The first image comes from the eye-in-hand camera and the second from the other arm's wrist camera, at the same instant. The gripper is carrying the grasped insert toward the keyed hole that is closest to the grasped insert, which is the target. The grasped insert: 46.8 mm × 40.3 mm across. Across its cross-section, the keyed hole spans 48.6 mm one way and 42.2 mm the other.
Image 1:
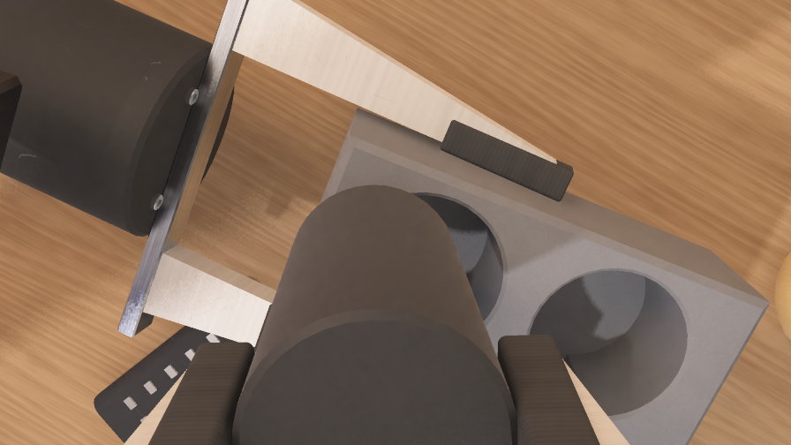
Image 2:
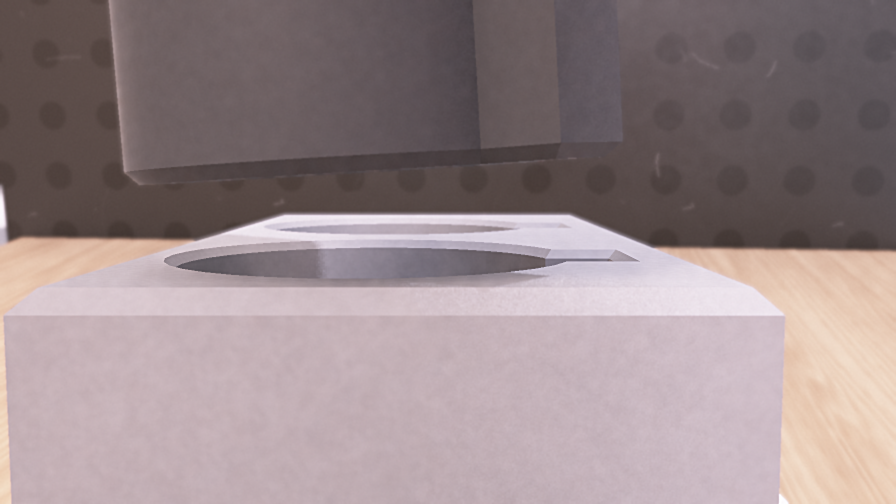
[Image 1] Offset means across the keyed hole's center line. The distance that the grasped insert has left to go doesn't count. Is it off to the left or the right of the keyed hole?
left

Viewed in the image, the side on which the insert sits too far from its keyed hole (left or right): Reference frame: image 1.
Left

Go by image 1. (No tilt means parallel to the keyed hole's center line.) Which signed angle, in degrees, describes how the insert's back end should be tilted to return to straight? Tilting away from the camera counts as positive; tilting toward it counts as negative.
+3°

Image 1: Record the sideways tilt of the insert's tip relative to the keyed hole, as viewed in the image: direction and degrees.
Left, 2°

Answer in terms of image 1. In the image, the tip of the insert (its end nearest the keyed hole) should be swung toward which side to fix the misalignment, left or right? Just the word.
right

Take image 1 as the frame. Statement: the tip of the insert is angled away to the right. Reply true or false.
false

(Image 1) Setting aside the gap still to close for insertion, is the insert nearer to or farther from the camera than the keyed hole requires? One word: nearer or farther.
nearer

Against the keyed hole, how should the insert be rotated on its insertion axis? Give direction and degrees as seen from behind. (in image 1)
Anticlockwise 36°

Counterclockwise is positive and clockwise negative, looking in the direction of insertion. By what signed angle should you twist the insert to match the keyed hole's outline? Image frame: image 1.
+36°

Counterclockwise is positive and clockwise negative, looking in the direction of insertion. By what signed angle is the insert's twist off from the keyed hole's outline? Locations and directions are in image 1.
-36°
